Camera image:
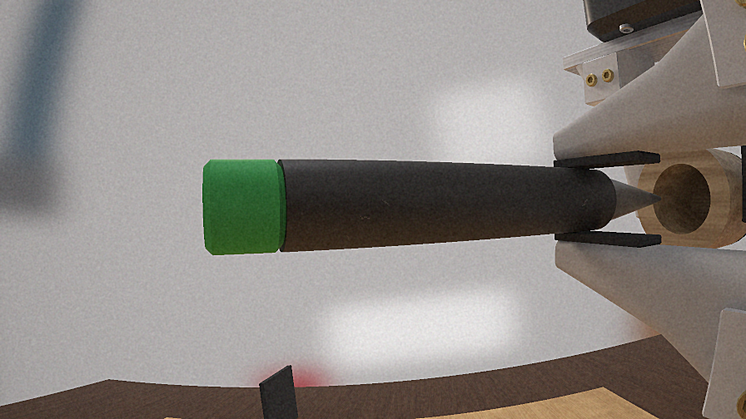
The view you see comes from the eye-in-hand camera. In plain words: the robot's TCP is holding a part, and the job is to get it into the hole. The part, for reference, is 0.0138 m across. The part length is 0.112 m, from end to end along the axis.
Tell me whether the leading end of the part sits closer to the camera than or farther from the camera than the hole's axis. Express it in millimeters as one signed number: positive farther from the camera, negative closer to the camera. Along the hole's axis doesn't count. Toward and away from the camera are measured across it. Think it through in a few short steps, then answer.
Leading end at (659, 198), hole at (680, 199)
Gap along the axis ≈ 8.0 mm
Pushed straight in, it lands at (671, 198)
Its miss has a component of 9.1 px farther from the camera
Scale that way ≈ 2.8 px/mm
Offset = 9.1 / 2.8 = 3.2 mm
So: 3.2
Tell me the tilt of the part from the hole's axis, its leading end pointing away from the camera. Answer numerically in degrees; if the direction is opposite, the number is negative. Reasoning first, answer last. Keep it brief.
If it were straight, the part would be seen about 29° from end-on
It's seen about 29° from end-on
Its tail end leans 29 - 29 = 0°
So: 0
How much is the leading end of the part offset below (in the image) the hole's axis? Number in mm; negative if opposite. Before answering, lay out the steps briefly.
Leading end at (659, 198), hole at (680, 199)
Gap along the axis ≈ 8.0 mm
Pushed straight in, it lands at (671, 198)
Its miss has a component of 0.6 px up in the image
Scale that way ≈ 3.43 px/mm
Offset = 0.6 / 3.43 = 0.2 mm
So: -0.2
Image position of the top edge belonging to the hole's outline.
(679, 163)
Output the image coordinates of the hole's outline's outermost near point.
(710, 198)
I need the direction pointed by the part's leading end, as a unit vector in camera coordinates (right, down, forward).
[0.93, -0.02, 0.36]
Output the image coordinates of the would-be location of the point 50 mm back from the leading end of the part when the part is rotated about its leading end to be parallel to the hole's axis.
(539, 200)
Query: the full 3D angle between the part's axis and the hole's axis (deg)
0 degrees
